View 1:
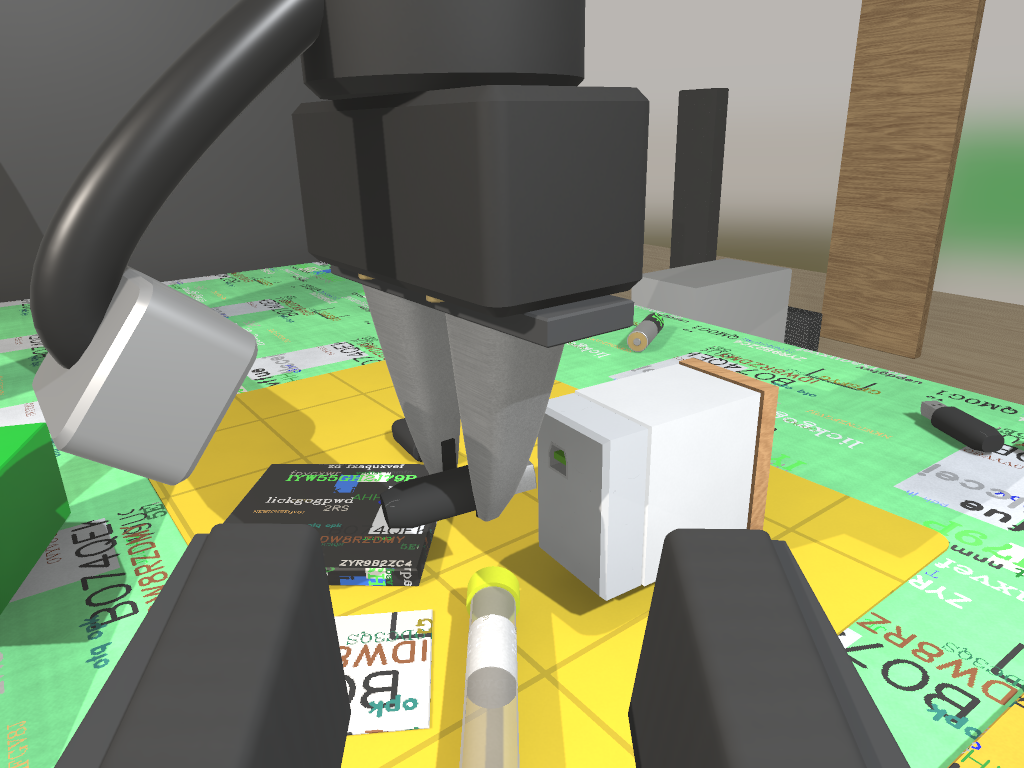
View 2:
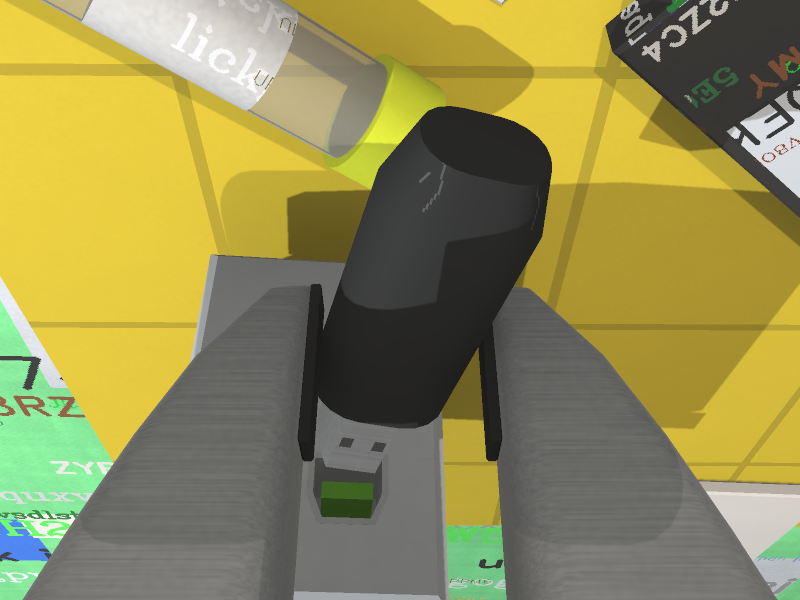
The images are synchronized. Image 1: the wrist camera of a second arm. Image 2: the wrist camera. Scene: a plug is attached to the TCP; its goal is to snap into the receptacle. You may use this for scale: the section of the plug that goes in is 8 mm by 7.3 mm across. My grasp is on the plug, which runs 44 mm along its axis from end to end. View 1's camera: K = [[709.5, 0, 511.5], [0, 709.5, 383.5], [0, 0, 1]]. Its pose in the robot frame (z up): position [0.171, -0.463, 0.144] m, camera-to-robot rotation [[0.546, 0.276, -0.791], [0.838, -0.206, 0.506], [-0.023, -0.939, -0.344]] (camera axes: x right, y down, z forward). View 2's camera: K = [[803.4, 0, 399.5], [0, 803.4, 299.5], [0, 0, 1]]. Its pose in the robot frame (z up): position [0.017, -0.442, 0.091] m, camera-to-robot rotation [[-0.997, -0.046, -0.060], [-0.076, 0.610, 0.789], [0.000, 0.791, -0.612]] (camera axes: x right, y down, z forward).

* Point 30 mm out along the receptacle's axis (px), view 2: (360, 351)
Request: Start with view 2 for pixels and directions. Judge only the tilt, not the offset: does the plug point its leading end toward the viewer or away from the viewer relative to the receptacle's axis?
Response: Toward
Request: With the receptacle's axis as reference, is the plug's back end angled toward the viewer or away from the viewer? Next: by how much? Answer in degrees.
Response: Away, 5 degrees
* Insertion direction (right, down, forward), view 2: [-0.09, 0.61, 0.79]
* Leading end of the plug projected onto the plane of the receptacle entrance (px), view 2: (347, 480)
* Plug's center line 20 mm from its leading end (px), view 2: (399, 335)
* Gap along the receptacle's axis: 9.9 mm
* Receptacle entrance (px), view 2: (347, 487)
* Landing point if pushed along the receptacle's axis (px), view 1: (558, 462)
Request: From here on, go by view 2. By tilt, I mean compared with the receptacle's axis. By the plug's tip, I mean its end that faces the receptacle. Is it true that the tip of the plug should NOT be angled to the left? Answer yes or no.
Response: yes
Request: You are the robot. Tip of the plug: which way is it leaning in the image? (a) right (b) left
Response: b
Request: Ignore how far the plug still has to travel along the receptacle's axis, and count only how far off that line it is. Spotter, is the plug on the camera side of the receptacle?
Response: No
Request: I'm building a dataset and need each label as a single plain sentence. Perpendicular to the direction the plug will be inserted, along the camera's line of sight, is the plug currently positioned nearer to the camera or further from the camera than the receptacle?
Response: It is positioned further from the camera.
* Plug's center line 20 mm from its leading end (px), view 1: (466, 488)
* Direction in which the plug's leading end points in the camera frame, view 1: [0.93, -0.21, 0.30]
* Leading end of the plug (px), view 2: (350, 442)
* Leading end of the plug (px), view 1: (530, 471)
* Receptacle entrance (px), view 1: (557, 459)
